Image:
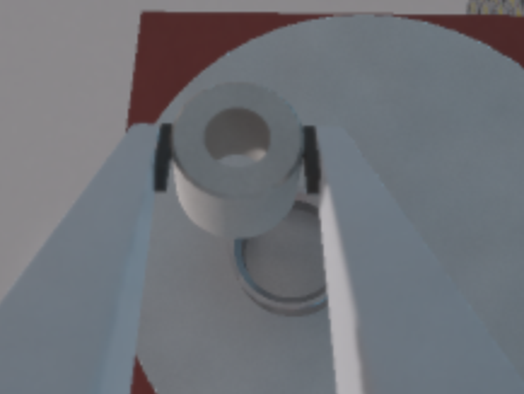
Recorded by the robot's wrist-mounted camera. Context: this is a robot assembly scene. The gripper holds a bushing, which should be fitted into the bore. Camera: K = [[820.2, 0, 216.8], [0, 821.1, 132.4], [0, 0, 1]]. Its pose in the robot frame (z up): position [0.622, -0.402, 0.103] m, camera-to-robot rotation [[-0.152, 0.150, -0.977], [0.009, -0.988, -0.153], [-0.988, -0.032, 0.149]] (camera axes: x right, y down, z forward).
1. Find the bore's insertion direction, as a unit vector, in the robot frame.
[-0.87, -0.49, 0.00]

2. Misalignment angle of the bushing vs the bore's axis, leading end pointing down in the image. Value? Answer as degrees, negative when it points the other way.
+8

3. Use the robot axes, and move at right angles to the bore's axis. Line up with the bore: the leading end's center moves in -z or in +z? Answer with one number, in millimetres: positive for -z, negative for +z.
+8.2

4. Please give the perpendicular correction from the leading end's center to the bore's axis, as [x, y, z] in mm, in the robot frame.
[0.8, -1.4, -8.2]

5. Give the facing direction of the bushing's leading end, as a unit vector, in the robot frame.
[-0.79, -0.60, 0.10]

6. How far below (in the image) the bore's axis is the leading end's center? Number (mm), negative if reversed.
-2.3

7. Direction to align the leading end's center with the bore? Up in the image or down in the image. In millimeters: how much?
down, 2.3 mm

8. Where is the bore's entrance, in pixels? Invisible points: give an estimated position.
[290, 246]

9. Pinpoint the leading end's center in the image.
[236, 181]

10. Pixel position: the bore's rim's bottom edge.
[292, 296]

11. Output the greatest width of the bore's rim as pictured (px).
100 px

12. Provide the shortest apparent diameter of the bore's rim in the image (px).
98 px

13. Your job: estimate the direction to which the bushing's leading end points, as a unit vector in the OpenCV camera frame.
[0.02, 0.48, 0.88]

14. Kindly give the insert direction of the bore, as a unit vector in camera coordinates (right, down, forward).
[0.13, 0.35, 0.93]

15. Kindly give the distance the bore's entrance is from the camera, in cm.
20.2 cm

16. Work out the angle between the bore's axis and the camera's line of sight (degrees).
13°

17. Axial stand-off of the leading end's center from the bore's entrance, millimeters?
Can't tell exactly when looking along the axis: roughly 42 to 63 mm. A side view would settle it.

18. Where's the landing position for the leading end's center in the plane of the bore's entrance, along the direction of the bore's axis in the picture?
[257, 238]

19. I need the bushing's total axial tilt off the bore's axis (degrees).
10°
